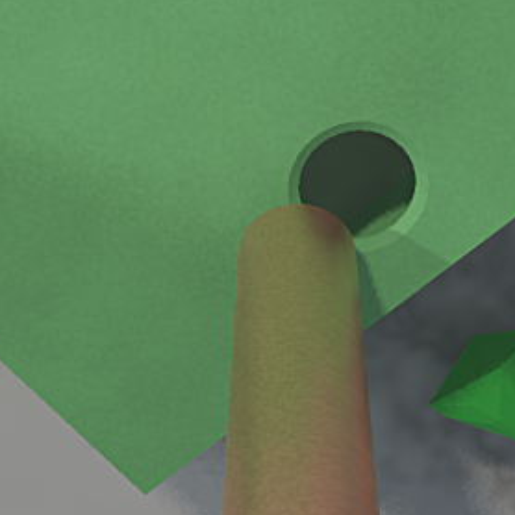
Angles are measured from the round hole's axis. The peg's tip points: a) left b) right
b
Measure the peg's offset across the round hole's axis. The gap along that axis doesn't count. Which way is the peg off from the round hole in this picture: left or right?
left
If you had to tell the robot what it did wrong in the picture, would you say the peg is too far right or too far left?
I'd say it's too far left.
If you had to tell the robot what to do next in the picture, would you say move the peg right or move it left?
I'd say move it right.
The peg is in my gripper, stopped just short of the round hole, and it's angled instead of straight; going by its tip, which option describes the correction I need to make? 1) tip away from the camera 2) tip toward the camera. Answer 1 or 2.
1
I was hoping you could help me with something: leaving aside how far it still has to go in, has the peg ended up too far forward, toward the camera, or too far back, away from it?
back
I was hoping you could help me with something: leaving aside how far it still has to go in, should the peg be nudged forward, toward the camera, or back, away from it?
forward
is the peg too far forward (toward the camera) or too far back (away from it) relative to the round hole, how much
too far back, 5.7 mm
